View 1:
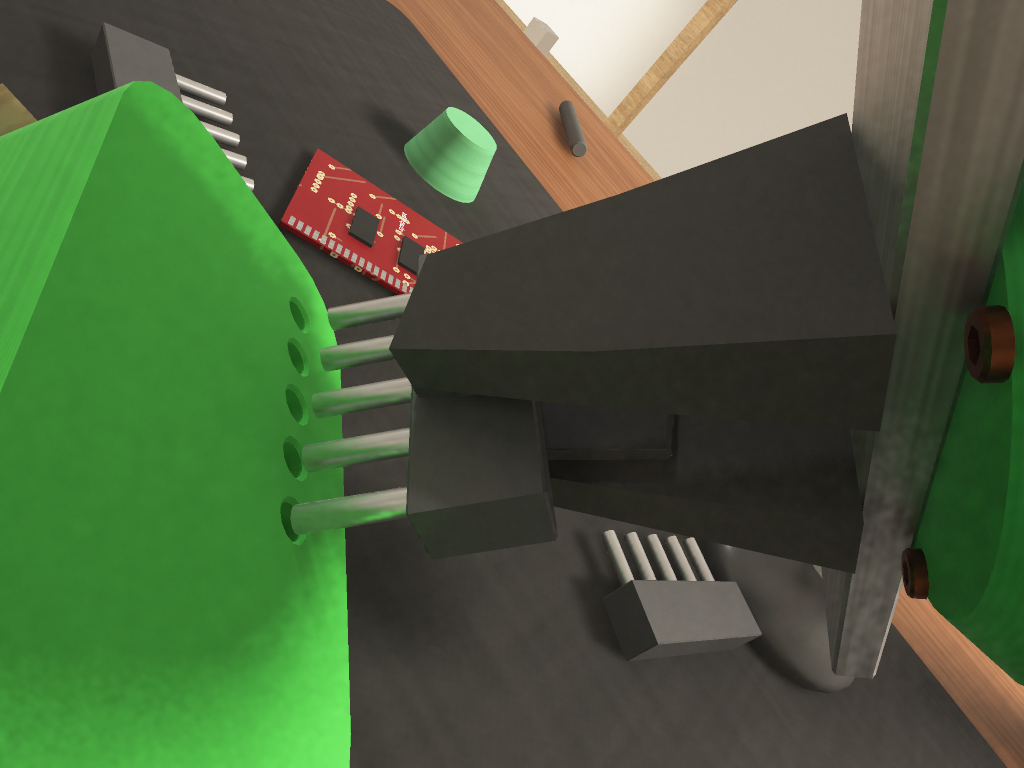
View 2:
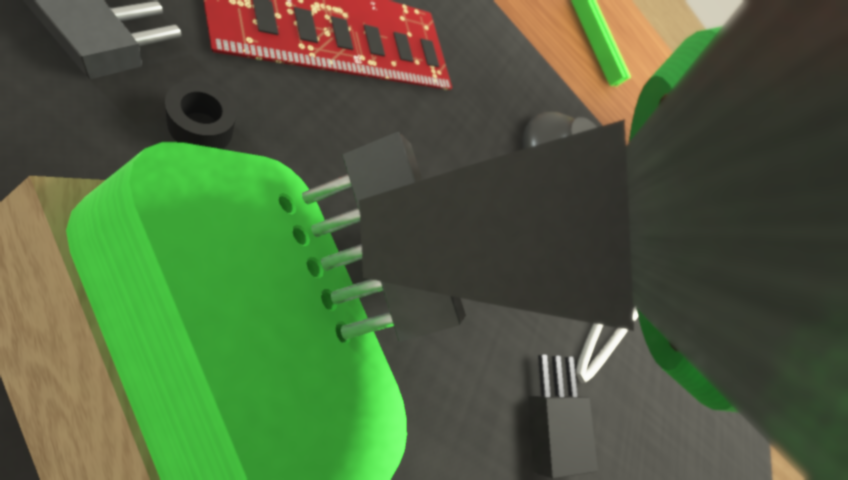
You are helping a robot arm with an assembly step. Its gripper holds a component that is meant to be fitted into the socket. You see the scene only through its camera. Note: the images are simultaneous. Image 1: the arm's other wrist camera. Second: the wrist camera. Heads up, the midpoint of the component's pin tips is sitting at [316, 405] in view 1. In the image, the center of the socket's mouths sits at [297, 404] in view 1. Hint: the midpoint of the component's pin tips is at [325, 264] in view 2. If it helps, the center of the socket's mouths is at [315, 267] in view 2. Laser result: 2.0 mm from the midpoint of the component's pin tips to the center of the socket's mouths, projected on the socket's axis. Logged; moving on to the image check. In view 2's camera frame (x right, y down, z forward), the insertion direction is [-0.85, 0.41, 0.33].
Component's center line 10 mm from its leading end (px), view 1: [396, 391]
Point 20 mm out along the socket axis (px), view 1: [451, 350]
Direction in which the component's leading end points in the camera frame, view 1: [-0.98, 0.17, 0.08]
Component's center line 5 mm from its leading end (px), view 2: [344, 257]
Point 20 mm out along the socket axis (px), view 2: [387, 231]
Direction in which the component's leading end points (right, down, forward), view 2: [-0.92, 0.31, 0.22]
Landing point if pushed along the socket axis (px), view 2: [318, 267]
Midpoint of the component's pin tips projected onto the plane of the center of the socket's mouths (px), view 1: [302, 411]
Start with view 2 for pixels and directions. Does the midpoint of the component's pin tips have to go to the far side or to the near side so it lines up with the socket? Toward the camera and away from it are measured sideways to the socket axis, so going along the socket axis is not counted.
Near side
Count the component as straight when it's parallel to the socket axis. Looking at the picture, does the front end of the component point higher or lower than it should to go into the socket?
higher
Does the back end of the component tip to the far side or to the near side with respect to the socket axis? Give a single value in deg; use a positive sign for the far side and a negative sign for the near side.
6
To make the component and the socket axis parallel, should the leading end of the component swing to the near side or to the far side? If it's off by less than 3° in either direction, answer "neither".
Far side
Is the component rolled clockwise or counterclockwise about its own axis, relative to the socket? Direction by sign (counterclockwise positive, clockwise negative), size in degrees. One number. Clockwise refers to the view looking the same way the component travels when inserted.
-4
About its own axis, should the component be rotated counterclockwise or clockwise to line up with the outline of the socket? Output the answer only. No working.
Counterclockwise
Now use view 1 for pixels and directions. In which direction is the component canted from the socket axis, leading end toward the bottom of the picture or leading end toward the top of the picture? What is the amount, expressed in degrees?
Up, 9°
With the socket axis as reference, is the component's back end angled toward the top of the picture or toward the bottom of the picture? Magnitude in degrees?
Down, 9°
